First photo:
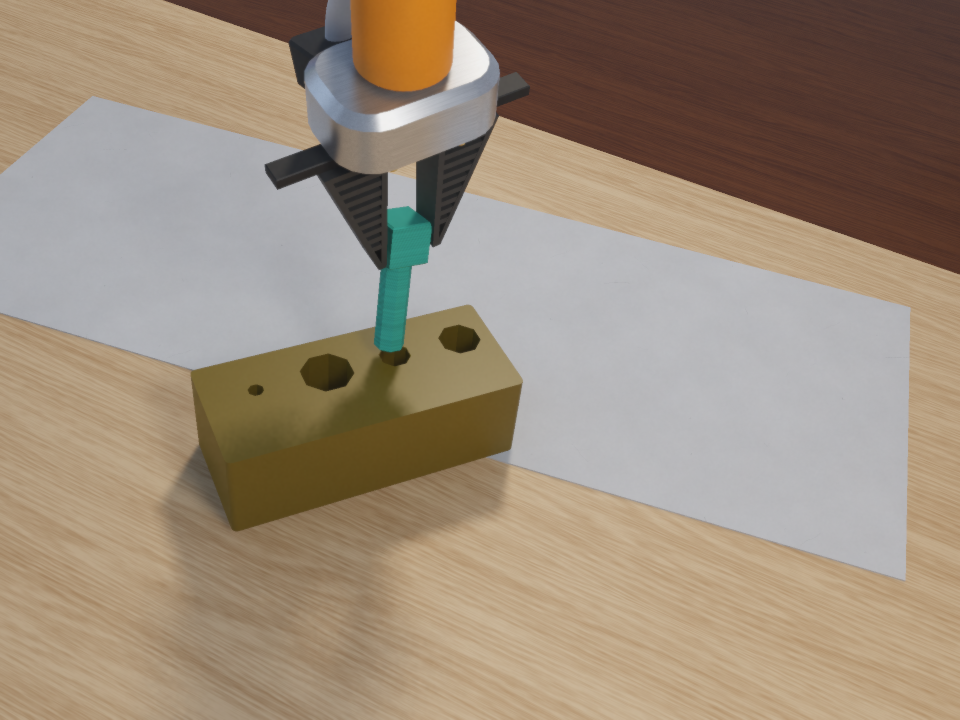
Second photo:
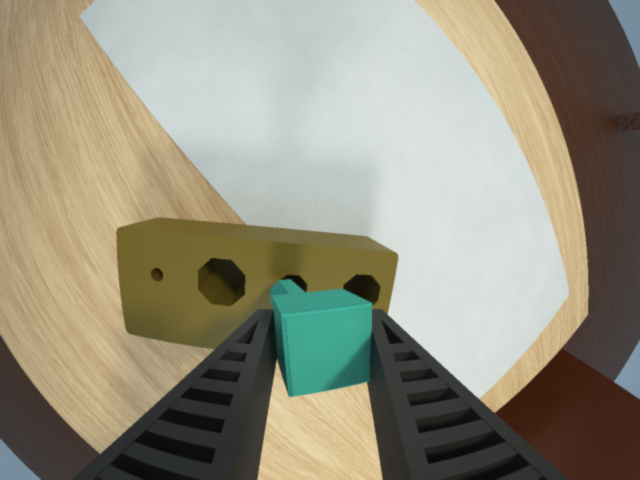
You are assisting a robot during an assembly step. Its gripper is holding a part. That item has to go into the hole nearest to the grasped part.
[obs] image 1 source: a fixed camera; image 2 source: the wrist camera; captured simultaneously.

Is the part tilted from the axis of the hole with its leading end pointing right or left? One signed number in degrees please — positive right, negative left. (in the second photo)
-9
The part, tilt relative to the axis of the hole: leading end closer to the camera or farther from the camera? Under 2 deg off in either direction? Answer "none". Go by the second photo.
Farther
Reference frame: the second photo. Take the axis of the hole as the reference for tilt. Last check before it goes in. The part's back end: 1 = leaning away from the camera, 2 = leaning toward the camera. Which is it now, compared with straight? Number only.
2
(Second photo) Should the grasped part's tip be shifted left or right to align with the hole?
Right
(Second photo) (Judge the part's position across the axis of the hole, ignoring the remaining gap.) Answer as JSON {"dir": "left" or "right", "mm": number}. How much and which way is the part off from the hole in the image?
{"dir": "left", "mm": 4}
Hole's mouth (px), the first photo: (394, 355)
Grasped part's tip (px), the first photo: (388, 345)
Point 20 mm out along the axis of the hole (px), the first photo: (396, 327)
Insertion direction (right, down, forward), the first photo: [-0.10, 0.72, 0.69]
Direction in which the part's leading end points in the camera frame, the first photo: [-0.13, 0.85, 0.50]
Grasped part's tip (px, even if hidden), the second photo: (284, 294)
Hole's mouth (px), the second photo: (292, 289)
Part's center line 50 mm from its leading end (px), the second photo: (307, 323)
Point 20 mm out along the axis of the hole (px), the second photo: (293, 304)
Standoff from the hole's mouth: 8 mm
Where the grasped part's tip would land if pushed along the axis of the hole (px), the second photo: (284, 288)
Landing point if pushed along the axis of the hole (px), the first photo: (388, 356)
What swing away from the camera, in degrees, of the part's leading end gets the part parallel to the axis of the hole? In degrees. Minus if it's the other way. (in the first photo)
+13
